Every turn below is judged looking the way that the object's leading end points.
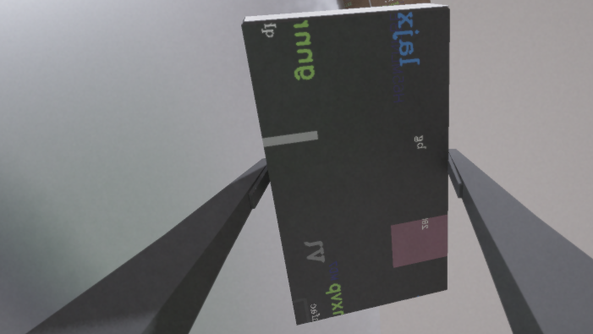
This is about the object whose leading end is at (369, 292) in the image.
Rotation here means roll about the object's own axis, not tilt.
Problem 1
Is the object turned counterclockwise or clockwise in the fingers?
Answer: counterclockwise
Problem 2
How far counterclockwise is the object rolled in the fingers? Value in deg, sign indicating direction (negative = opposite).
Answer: 14
